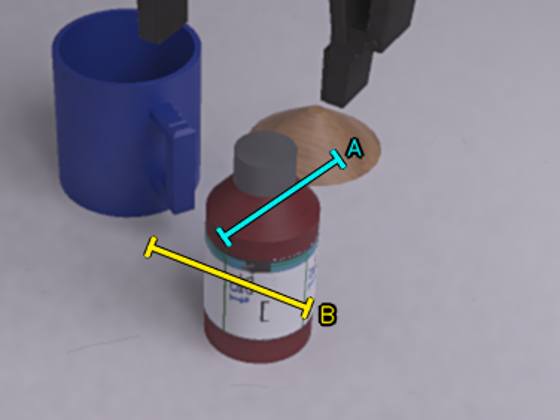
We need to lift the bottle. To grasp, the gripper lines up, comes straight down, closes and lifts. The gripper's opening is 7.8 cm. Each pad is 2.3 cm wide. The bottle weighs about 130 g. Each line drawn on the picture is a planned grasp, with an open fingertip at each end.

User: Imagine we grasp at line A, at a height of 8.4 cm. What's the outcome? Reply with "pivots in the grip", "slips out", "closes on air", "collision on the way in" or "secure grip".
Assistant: secure grip
